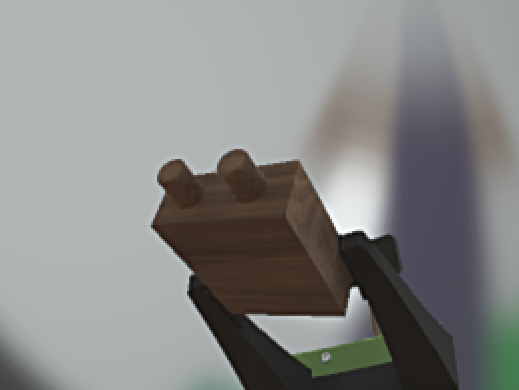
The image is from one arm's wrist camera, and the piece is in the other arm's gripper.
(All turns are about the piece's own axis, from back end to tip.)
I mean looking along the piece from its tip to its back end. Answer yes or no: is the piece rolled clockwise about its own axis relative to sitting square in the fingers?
Yes

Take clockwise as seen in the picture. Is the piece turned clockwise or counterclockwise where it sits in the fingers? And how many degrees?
Clockwise, 14°

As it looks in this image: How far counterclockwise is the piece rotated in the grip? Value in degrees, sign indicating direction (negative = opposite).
-14

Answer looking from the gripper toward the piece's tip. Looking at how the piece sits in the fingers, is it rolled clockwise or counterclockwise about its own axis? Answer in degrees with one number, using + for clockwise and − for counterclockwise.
-14
